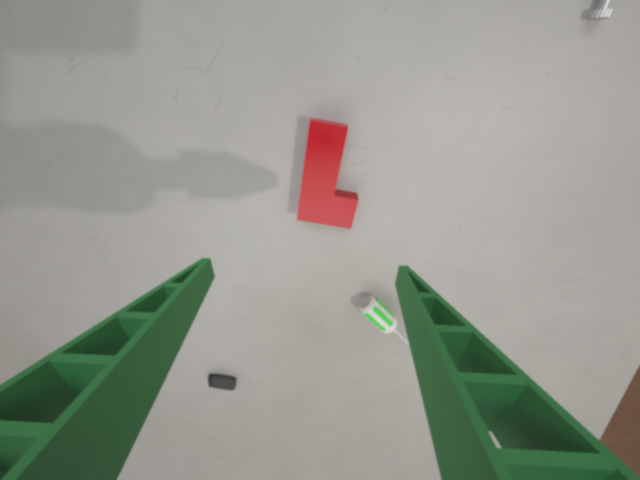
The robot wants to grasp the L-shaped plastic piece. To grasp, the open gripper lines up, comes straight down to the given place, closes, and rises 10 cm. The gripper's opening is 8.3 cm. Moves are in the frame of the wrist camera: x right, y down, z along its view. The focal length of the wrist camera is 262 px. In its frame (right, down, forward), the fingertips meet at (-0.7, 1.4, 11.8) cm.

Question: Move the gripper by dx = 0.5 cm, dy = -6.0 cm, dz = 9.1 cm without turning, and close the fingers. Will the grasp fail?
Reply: No.

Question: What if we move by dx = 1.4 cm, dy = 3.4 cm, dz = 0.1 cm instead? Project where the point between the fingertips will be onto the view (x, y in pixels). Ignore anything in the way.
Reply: (334, 346)

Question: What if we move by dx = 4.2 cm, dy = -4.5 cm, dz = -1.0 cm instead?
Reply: (403, 165)

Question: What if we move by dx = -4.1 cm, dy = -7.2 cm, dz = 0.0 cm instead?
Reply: (211, 110)

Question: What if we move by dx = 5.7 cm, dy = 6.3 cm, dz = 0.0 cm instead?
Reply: (429, 411)

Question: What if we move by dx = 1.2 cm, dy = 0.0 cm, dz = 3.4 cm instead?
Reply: (328, 264)

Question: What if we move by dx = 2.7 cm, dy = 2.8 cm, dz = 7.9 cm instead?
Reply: (346, 295)

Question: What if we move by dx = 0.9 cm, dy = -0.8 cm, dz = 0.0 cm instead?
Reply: (324, 253)

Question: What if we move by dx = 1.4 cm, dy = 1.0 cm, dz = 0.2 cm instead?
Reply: (335, 292)
